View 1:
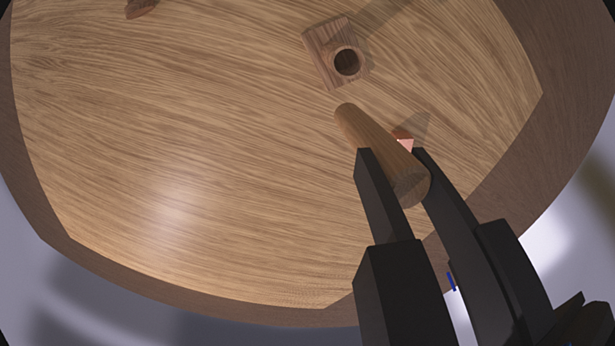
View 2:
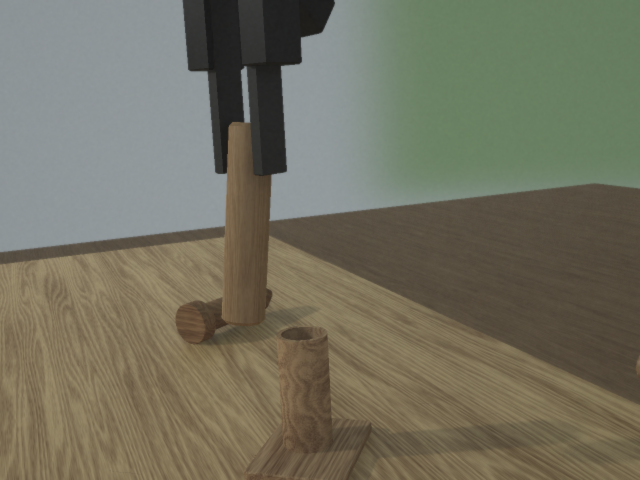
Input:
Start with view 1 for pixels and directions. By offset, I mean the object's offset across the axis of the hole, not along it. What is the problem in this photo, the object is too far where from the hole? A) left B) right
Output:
A
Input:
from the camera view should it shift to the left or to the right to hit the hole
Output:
to the right
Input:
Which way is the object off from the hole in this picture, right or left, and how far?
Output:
Left, 2.2 mm
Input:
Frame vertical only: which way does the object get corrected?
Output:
Toward the top
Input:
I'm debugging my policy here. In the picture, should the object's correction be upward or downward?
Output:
Upward
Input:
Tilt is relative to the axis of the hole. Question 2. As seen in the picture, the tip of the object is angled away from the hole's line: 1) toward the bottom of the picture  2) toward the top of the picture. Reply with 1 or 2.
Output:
1
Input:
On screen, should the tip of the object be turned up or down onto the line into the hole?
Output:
up
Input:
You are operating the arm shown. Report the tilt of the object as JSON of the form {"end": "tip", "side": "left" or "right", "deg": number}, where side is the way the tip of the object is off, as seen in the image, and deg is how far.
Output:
{"end": "tip", "side": "left", "deg": 2}
